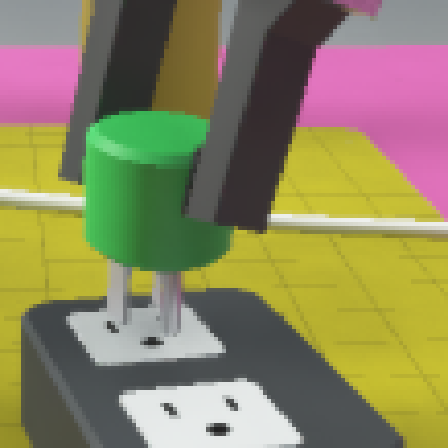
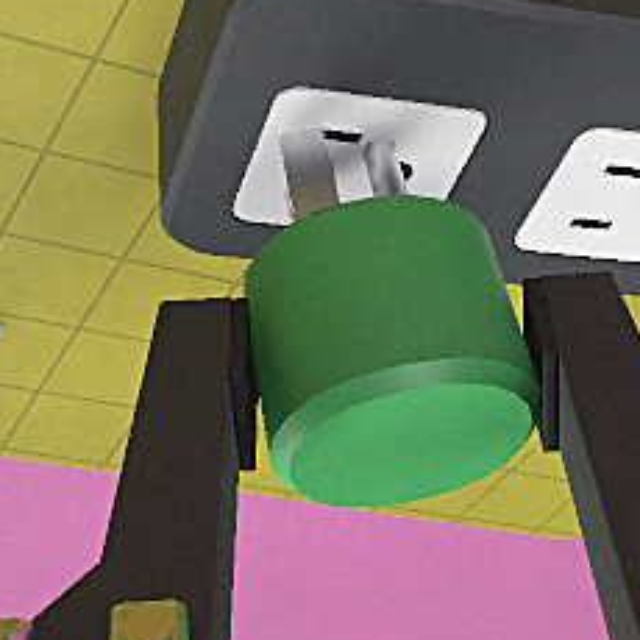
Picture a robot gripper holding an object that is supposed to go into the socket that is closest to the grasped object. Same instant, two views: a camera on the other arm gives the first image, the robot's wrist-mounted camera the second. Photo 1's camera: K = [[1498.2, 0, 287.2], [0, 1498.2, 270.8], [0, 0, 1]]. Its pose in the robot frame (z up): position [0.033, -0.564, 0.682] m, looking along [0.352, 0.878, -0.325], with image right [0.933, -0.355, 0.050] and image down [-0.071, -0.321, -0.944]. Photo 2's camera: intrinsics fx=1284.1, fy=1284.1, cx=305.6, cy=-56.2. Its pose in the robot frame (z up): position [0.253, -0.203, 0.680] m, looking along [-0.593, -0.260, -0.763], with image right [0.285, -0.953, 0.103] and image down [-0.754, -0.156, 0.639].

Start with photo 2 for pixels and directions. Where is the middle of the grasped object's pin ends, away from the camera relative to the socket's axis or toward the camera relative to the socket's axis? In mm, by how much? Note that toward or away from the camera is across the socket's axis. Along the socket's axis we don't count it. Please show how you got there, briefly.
Photo 2: tip at [337, 154], socket at [357, 169]
Photo 1: tip at [154, 321], socket at [145, 332]
Let g be the gap along the axis, d the offset away from photo 2's camera, and s the offset to the right in photo 2
s ≈ -2.5 mm
In photo 2 it looks -2.5 mm out along the axis: 0.77 g + 0.64 d + 0.01 s = -2.5
In photo 1 it looks 2.5 mm out along the axis: 0.93 g - 0.24 d - 0.28 s = 2.5
Solving: g = 0.7 mm, d = -4.7 mm
=> toward, 4.7 mm

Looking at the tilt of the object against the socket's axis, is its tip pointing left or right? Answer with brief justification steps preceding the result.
Tip at [337, 154]
30 mm back along its center line: [383, 337]
If it were straight, that would be at [366, 337]
The difference has a component of 16.6 px right
At about 7.96 px/mm, that's 16.6 / 7.96 = 2.1 mm
Its tail end leans asin(2.1 / 30) = 4° that way, so its tip points left
=> left

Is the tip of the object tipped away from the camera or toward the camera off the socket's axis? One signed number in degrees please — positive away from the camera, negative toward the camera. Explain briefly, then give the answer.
If it were straight, the object would be seen about 50° from end-on
It's seen about 51° from end-on
Its tail end leans 51 - 50 = 1° away from the camera, so its tip points toward the camera
=> -1

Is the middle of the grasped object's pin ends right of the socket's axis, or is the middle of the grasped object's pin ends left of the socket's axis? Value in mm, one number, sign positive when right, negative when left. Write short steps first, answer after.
Tip at [337, 154], socket at [357, 169]
Gap along the axis ≈ 0.7 mm
Pushed straight in, it lands at [337, 150]
Its miss has a component of 17.5 px left
Scale that way ≈ 6.9 px/mm
Offset = 17.5 / 6.9 = 2.5 mm
=> -2.5

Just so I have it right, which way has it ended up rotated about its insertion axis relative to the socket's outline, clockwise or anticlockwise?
Anticlockwise

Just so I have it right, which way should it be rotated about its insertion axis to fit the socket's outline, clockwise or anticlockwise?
Clockwise
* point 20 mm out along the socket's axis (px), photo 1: [146, 247]
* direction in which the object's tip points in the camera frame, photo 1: [-0.08, 0.92, 0.39]
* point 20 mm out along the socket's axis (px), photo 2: [377, 284]
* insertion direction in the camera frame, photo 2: [-0.10, -0.64, 0.76]
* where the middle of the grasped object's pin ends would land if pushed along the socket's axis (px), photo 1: [153, 324]

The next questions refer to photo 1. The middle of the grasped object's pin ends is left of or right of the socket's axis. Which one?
right

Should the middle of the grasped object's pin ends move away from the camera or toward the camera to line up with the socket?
toward

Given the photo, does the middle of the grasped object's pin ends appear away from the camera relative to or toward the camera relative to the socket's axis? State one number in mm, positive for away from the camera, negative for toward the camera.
5.0

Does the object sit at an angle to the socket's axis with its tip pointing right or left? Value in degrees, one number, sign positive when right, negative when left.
-1

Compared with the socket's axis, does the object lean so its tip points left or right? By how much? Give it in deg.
left, 1°
